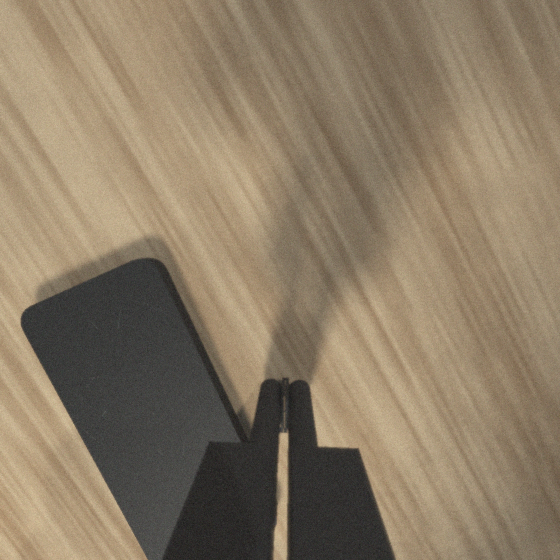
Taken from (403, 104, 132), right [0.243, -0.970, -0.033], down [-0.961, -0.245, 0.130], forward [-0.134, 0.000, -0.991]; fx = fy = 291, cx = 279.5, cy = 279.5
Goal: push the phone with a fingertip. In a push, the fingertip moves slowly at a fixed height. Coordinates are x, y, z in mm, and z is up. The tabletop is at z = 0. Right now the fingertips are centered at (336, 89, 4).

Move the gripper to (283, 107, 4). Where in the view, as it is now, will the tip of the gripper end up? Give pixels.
(222, 480)

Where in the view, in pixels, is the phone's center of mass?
(157, 419)

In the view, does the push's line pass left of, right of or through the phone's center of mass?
Right of it

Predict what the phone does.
It slides, and turns clockwise by about 20° (seen from above).

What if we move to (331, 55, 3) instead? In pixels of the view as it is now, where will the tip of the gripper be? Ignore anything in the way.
(352, 416)
